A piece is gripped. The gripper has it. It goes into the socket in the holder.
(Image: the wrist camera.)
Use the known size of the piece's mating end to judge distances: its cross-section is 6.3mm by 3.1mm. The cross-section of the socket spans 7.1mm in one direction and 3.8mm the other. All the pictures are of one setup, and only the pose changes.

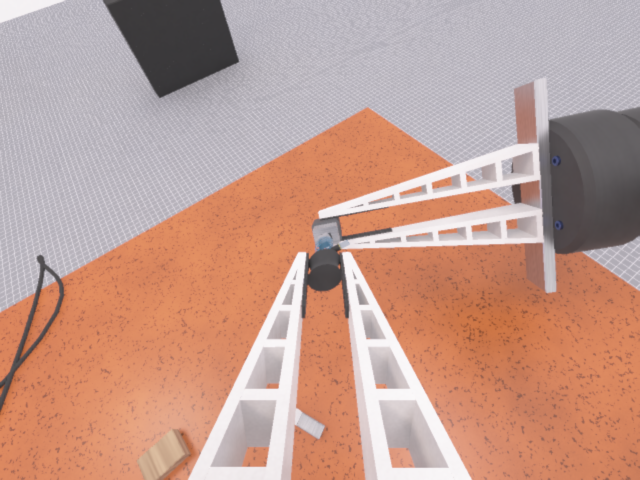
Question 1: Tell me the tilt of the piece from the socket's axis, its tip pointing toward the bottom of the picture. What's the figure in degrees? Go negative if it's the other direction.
-9.9

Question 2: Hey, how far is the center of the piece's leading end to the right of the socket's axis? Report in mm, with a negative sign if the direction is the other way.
-1.1

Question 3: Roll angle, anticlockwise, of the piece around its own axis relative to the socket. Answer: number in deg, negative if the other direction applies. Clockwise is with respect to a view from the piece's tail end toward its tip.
+17.1
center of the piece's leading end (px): (323, 236)
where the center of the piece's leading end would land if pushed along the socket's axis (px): (324, 235)

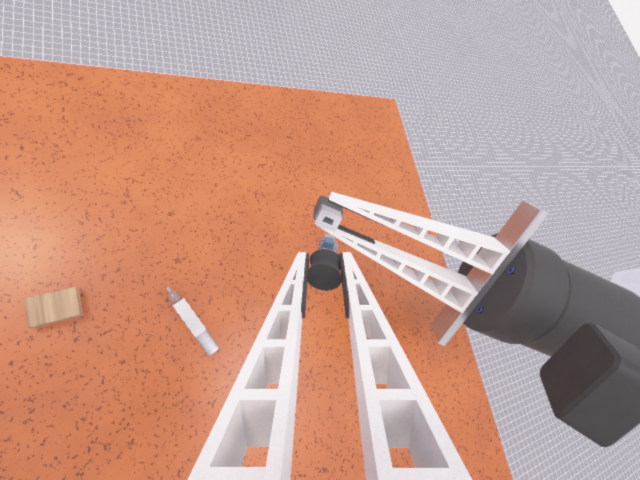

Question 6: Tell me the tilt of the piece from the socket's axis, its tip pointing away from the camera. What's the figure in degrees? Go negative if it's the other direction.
+0.8

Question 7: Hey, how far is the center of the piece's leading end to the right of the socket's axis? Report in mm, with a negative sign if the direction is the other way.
0.0

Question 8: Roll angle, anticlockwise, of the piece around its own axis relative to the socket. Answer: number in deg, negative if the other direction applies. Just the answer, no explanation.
+12.0
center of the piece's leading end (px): (329, 236)
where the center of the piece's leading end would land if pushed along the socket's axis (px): (328, 223)

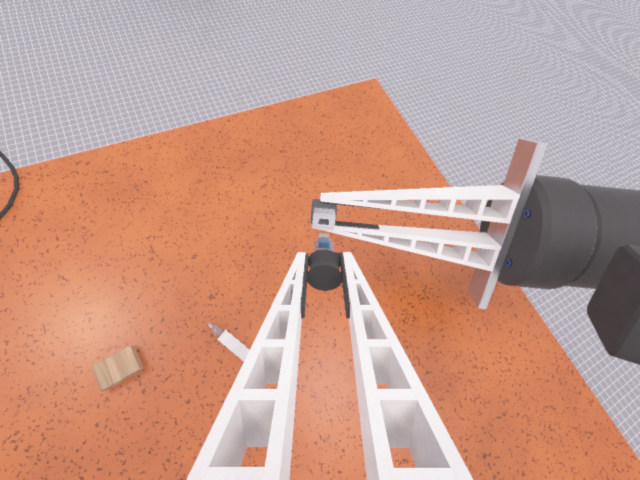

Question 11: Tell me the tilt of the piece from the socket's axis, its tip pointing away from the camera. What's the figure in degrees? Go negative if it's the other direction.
0.0

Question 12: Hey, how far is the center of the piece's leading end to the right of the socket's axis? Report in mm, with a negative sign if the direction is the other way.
-0.1

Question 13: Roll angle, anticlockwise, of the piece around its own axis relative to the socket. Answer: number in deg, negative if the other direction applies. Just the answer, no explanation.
0.0
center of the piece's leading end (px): (323, 236)
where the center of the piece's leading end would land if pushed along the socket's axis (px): (323, 221)

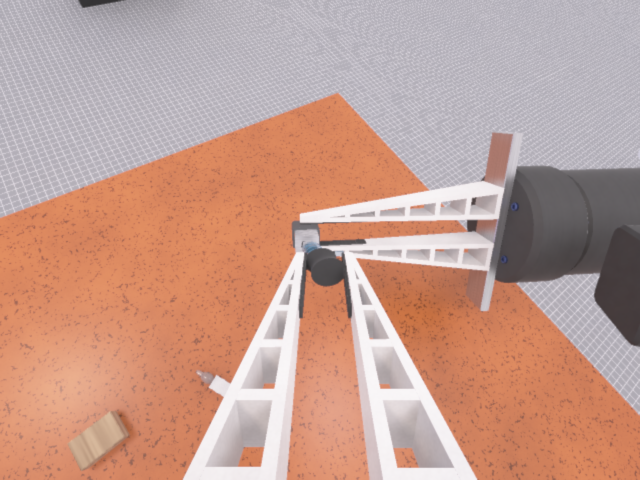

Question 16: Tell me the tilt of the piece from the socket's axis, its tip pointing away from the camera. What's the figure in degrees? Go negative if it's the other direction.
+3.9

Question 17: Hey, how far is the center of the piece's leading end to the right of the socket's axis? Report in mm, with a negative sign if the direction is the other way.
+0.5

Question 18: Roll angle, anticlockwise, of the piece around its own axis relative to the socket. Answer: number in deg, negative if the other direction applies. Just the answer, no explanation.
0.0
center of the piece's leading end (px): (307, 243)
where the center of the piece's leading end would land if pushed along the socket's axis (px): (307, 240)
